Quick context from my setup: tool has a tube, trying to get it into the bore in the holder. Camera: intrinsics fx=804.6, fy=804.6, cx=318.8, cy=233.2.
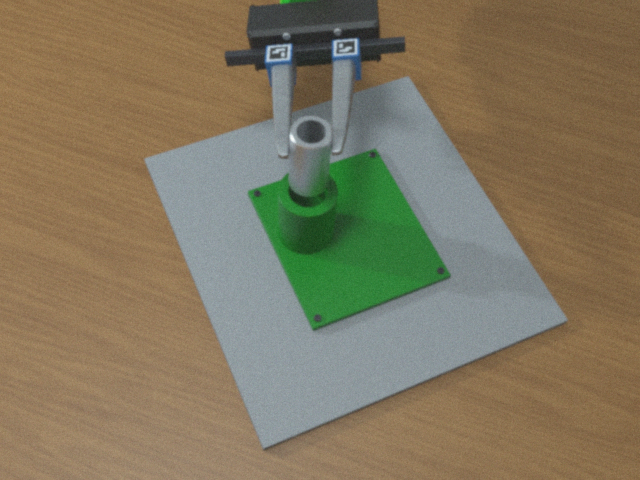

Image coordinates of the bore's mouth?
[307, 191]
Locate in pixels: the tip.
[308, 180]
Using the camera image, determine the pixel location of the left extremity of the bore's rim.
[288, 189]
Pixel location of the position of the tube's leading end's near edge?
[307, 196]
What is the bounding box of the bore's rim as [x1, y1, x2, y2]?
[288, 174, 327, 207]
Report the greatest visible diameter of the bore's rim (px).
39 px
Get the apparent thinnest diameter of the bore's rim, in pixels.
32 px
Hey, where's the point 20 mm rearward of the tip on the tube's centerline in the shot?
[309, 161]
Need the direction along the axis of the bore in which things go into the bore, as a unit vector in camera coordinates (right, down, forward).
[-0.05, 0.52, 0.85]
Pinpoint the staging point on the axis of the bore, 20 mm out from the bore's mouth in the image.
[309, 173]
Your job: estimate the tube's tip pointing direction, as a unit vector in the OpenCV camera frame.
[-0.05, 0.52, 0.85]
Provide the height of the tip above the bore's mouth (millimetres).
9.1 mm
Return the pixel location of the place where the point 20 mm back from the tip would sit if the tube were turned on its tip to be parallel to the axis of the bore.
[309, 161]
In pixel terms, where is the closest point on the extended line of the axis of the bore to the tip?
[308, 182]
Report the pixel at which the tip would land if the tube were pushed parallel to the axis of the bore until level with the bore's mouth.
[307, 188]
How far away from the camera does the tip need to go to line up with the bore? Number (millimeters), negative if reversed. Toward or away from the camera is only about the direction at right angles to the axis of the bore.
-2.1
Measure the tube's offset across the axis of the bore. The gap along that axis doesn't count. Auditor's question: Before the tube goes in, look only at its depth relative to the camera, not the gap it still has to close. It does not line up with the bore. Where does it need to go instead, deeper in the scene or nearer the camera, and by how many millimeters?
Nearer the camera, 2.1 mm
